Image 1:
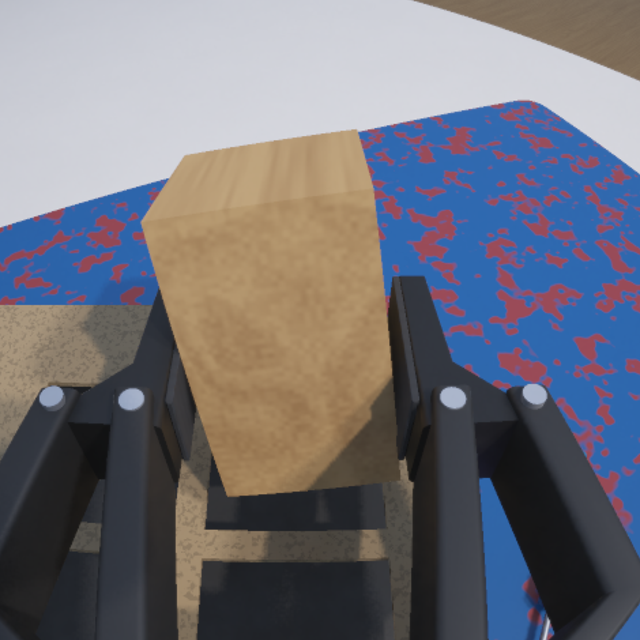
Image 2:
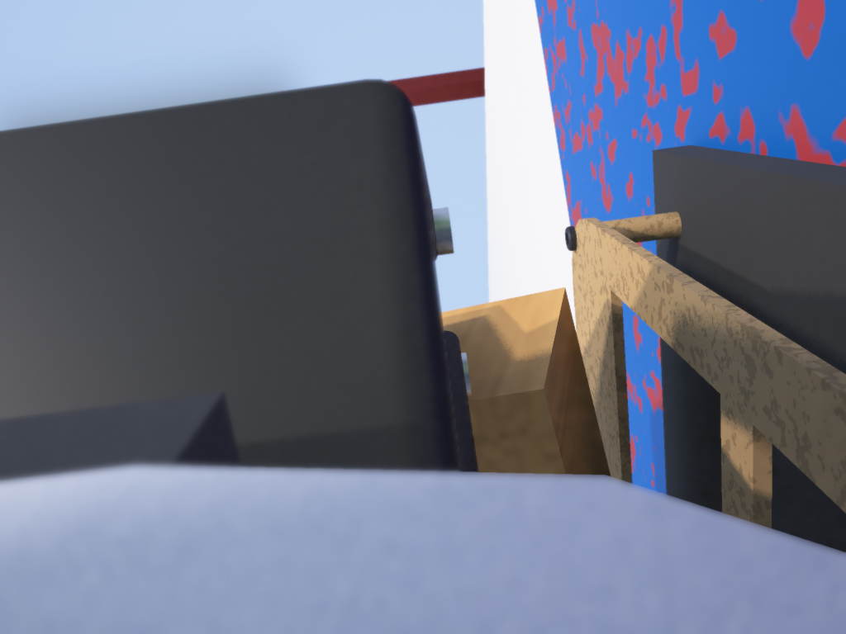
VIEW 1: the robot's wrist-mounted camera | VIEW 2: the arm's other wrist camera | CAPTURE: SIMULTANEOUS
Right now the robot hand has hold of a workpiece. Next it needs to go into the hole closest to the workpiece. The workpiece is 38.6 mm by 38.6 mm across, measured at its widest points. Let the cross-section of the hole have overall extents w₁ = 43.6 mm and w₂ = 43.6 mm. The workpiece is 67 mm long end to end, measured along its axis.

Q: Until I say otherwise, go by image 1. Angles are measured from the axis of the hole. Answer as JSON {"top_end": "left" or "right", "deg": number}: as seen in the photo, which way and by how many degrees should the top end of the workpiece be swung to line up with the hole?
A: {"top_end": "right", "deg": 8}
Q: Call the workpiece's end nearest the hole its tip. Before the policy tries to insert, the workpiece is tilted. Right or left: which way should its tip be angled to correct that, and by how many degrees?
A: Left, 8 degrees
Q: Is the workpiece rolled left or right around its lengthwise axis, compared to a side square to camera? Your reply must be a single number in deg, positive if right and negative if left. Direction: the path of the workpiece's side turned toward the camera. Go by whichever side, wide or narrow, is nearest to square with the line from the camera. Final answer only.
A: -7
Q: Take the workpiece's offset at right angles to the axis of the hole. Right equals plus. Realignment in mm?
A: -4 mm
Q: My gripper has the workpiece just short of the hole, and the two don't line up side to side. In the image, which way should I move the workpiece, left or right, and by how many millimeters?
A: Left, 4 mm
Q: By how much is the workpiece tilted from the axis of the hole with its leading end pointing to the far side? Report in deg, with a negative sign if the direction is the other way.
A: -15
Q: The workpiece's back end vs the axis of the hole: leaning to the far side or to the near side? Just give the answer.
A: far side
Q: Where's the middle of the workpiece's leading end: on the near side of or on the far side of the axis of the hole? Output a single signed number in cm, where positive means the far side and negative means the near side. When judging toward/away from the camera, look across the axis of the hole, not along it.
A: 0.0
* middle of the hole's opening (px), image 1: [295, 453]
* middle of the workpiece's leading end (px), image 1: [313, 431]
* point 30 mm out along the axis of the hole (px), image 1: [293, 383]
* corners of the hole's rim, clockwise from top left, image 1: [217, 385], [373, 384], [387, 528], [203, 529]
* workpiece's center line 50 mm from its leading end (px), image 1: [277, 246]
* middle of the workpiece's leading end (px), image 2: [587, 454]
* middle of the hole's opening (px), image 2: [659, 475]
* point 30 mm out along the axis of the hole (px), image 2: [449, 501]
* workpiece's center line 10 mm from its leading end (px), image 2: [518, 463]
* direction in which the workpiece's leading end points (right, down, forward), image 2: [0.93, -0.19, -0.32]
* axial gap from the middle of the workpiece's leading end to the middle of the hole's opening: 1.0 cm
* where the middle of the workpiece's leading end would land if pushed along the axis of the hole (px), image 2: [657, 446]
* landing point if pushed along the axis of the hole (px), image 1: [312, 451]
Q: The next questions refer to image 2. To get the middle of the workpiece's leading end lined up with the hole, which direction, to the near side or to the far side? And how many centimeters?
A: far side, 0.2 cm
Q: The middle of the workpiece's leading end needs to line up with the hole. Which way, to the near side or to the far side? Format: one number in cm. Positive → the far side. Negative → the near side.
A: 0.2
